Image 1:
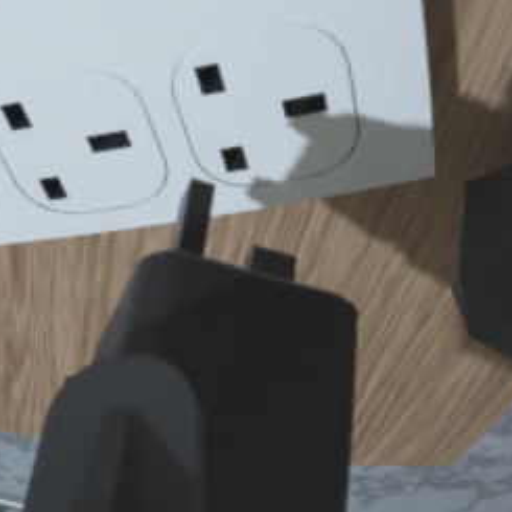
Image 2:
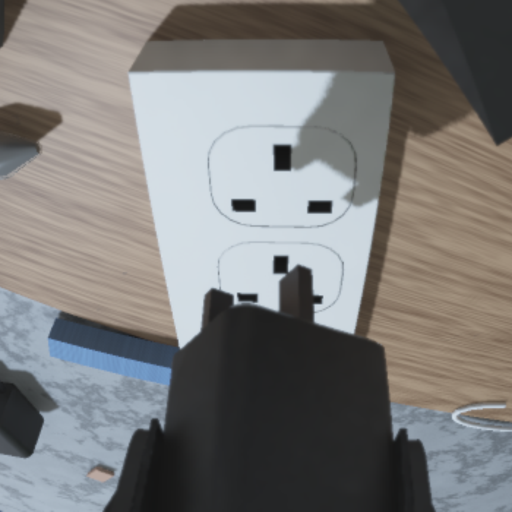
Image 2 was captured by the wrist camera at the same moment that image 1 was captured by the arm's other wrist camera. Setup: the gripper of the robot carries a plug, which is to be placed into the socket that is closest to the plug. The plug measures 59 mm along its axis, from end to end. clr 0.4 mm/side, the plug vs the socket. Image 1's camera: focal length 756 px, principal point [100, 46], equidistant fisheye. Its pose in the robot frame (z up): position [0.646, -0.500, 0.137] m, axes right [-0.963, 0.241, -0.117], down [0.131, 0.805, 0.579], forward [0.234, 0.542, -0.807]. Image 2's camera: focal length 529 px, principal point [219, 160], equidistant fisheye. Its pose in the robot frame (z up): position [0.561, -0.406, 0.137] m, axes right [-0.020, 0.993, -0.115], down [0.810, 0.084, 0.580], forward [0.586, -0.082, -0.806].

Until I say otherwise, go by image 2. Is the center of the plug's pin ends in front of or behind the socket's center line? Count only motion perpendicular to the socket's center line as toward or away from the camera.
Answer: behind

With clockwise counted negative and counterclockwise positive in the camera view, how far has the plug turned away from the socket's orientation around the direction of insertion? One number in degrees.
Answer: -32°

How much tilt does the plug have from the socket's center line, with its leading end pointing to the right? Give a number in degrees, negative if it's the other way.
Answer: -2

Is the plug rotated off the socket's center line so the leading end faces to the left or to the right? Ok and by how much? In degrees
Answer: left, 2 degrees

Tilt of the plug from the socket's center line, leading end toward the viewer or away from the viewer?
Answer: toward
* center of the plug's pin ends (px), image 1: [231, 243]
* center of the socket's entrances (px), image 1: [268, 112]
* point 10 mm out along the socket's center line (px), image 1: [271, 146]
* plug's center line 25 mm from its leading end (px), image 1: [210, 372]
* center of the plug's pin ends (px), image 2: [278, 288]
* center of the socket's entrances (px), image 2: [282, 180]
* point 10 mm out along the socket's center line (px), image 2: [281, 203]
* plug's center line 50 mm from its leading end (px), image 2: [274, 495]
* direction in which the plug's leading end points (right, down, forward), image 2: [0.07, -0.68, 0.73]
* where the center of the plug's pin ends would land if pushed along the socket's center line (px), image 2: [281, 202]
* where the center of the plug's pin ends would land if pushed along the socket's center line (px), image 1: [229, 119]

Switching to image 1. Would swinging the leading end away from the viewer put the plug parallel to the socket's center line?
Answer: yes

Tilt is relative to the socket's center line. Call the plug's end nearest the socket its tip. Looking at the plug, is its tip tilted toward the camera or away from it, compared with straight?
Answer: toward
